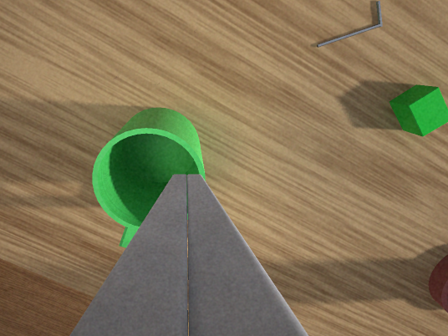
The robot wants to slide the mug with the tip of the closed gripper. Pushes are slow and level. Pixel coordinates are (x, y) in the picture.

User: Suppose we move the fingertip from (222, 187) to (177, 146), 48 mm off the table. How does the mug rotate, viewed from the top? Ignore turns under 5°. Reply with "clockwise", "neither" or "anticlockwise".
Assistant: anticlockwise
